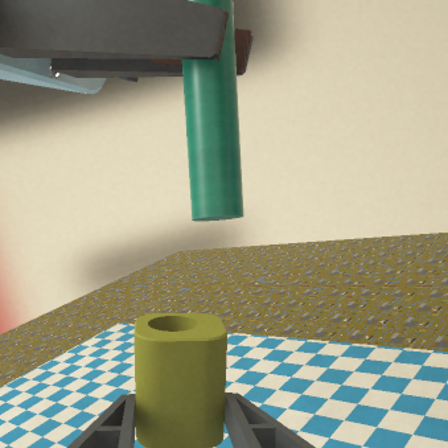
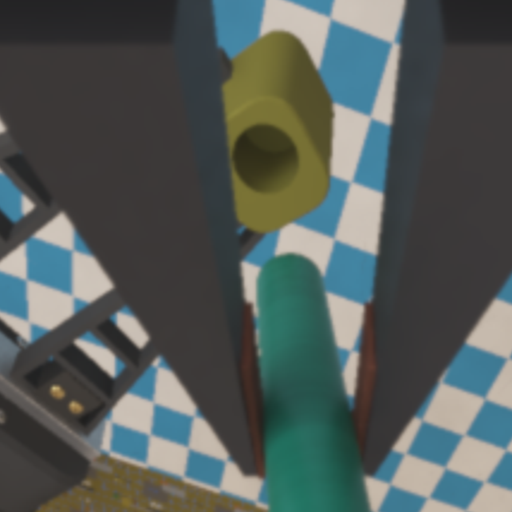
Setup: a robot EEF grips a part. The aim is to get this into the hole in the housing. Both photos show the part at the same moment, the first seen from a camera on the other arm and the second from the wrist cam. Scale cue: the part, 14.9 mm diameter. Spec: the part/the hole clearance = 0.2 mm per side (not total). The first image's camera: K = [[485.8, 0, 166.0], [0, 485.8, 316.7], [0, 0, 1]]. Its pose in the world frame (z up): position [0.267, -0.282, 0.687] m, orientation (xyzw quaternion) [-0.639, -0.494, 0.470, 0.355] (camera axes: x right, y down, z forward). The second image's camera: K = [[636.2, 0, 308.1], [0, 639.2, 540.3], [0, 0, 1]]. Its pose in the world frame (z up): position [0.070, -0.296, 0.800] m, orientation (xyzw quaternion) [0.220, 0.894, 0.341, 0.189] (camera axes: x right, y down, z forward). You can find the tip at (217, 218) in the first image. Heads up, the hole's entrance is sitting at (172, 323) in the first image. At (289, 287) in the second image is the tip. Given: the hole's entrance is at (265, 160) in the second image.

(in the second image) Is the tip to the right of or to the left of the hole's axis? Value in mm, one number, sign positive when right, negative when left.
9
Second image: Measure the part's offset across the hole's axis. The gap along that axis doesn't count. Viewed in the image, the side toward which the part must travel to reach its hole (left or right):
Left
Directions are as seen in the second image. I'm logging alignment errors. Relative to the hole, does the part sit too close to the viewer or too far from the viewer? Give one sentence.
It sits too far from the viewer.
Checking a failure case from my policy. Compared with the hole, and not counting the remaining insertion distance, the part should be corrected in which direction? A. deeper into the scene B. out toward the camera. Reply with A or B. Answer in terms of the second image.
B
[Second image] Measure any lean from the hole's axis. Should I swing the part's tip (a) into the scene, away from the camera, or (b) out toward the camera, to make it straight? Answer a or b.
b
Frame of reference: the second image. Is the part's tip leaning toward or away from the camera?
It's leaning away from the camera.
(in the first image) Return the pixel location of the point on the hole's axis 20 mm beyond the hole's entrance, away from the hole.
(173, 258)
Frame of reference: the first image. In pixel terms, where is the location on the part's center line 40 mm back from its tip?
(209, 73)
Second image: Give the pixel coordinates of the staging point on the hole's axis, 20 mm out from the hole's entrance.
(257, 209)
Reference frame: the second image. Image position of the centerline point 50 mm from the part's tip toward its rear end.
(309, 433)
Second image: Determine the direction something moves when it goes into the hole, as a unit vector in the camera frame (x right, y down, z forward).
[0.05, -0.84, 0.54]
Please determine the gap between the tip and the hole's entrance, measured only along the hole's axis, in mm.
31 mm
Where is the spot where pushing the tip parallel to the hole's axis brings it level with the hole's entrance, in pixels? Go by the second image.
(298, 206)
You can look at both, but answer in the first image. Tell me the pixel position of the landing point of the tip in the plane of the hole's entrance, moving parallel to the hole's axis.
(214, 321)
